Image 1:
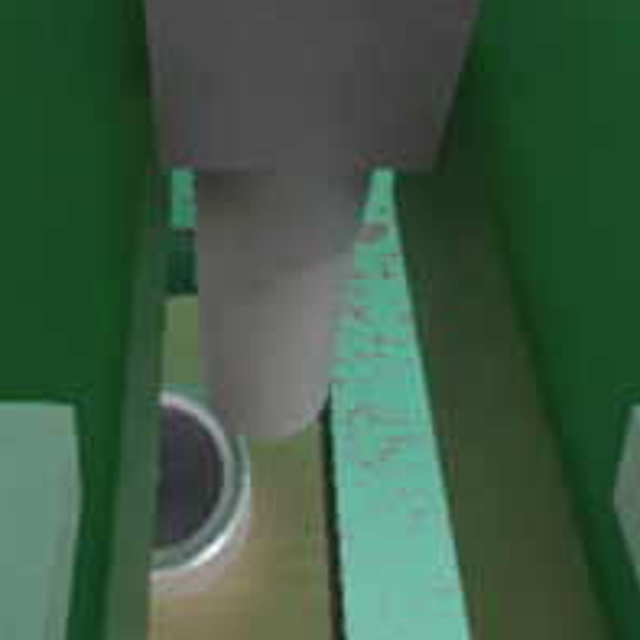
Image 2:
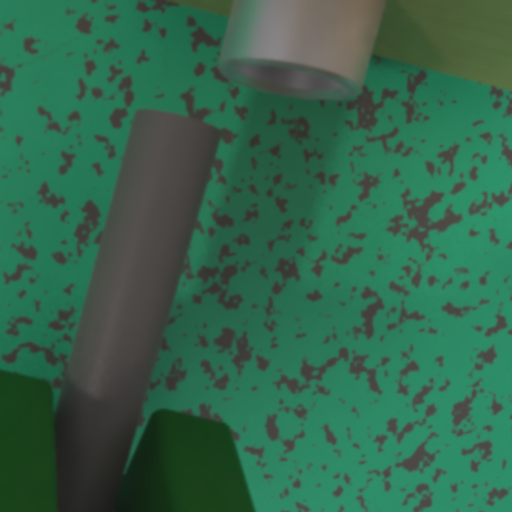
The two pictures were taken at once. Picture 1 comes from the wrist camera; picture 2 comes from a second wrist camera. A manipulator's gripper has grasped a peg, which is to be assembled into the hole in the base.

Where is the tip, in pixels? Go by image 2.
(178, 122)
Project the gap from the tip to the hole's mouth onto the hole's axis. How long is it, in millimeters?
6.3 mm
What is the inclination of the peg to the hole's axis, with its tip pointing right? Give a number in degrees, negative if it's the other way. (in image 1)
-2
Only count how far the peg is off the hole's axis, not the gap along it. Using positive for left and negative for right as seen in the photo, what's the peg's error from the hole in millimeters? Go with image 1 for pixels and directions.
-11.4 mm
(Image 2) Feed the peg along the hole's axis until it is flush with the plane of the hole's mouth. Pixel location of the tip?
(190, 70)
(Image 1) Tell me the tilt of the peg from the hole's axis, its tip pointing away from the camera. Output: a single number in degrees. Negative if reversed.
1
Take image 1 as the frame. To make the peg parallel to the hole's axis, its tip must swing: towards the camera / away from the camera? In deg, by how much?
1° towards
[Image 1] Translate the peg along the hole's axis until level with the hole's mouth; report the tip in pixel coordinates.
(266, 396)
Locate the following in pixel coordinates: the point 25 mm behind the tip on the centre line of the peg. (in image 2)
(125, 314)
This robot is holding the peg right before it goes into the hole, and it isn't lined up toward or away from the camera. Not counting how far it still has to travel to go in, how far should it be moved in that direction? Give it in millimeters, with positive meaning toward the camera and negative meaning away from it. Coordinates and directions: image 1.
+4.7 mm
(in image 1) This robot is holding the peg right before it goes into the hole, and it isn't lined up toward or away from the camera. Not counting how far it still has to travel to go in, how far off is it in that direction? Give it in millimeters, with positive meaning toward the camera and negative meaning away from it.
-4.7 mm
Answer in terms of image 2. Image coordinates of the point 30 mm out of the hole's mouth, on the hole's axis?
(223, 327)
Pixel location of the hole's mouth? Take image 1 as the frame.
(153, 472)
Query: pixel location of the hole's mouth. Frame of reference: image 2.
(287, 82)
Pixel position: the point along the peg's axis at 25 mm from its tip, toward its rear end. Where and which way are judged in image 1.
(275, 259)
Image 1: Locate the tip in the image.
(265, 373)
